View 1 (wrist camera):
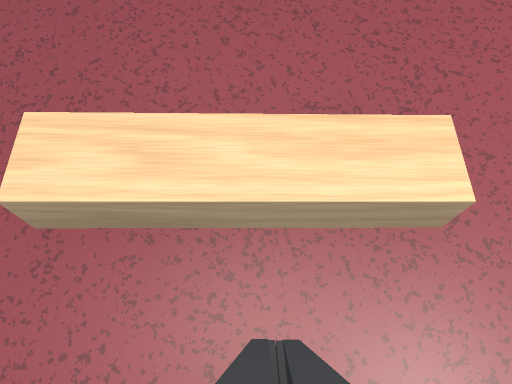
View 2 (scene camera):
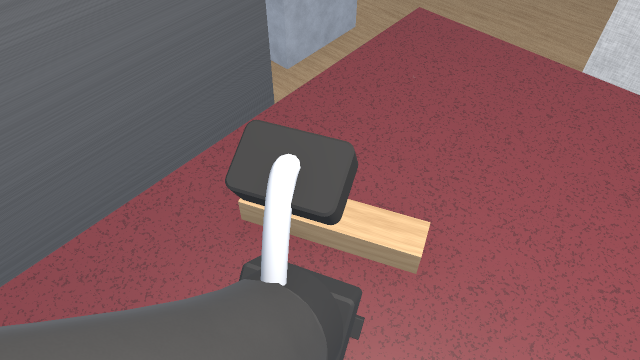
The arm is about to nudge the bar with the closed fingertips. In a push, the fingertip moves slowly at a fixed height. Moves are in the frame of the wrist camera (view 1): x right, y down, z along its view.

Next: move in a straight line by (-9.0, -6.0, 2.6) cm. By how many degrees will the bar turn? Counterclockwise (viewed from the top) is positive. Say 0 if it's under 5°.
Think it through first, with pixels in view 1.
The push goes from (274, 348) to (45, 170).
In view 1, it goes mostly left.
The center of mass is at (241, 172). Projected to the push's height, it's at (241, 179).
The push's line passes below the center of mass.
Pushing left, below the center of mass, turns it clockwise.
Answer: -13
